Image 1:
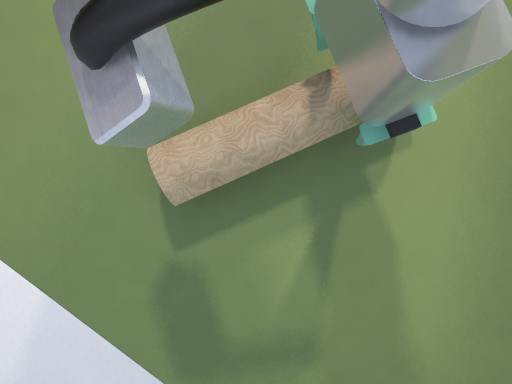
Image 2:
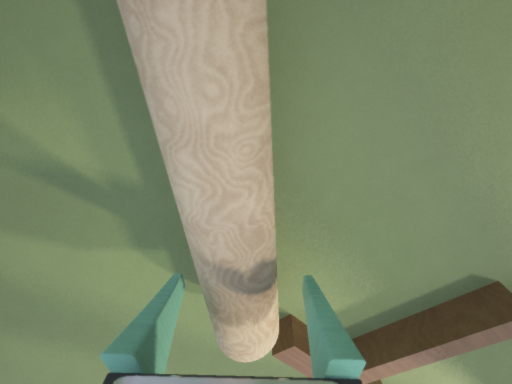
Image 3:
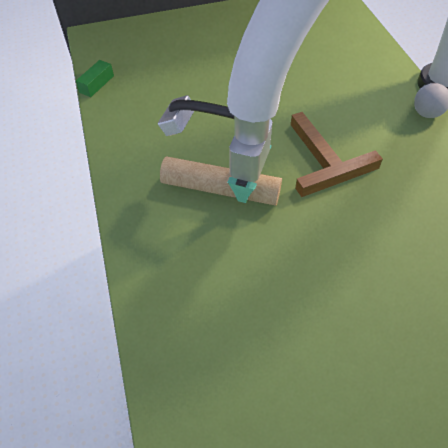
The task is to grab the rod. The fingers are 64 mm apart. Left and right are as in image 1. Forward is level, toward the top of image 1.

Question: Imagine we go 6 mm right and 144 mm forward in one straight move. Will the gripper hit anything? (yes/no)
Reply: yes
